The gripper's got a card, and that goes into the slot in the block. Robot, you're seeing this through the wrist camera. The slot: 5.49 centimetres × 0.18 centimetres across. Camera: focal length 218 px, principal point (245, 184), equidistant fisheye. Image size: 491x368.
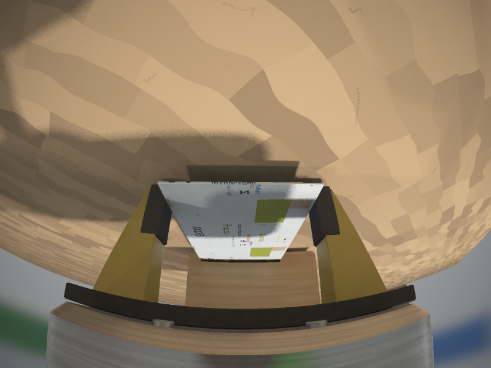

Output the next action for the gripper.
It's lined up and straight, so guide it straight in.

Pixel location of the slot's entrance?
(240, 261)

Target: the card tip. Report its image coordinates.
(240, 258)

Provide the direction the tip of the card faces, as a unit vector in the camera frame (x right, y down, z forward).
[-0.02, 0.58, 0.82]

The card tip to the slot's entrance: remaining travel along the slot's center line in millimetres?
Can't tell exactly from this far: about 0 to 12 mm. A closer look would settle it.

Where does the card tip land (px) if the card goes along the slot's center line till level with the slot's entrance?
(240, 261)

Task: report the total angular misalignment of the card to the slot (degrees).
0
